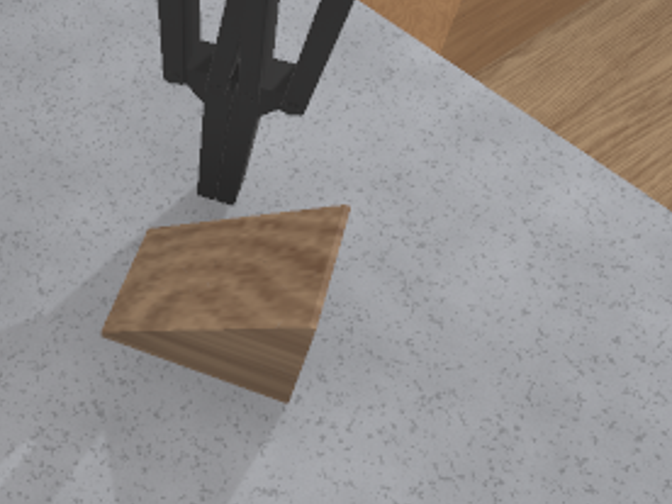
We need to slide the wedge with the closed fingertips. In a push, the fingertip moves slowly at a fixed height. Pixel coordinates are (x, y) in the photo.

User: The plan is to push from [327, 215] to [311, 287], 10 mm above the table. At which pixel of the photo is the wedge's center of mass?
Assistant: [245, 296]

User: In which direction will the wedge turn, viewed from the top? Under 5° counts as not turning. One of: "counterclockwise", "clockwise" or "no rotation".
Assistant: clockwise
